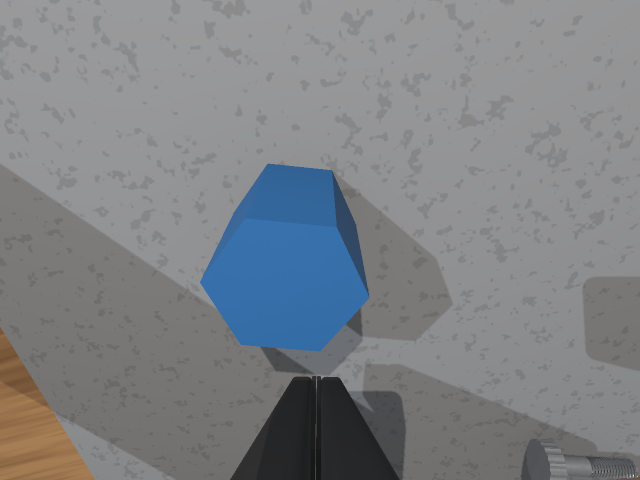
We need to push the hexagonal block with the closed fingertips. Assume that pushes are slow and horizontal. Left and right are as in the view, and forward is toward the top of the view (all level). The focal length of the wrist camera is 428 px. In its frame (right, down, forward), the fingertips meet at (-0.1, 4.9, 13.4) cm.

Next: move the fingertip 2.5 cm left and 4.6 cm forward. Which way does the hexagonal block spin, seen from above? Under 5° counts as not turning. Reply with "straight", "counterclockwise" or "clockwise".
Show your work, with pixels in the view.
The push goes from (316, 395) to (223, 266).
In the view, it goes mostly up.
The center of mass is at (291, 248). Projected to the push's height, it's at (289, 263).
The push's line passes left of the center of mass.
Pushing up, left of the center of mass, turns it clockwise.
Answer: clockwise

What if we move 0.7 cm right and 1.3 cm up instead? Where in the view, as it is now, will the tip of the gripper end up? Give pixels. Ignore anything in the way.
(339, 428)

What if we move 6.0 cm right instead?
(506, 395)
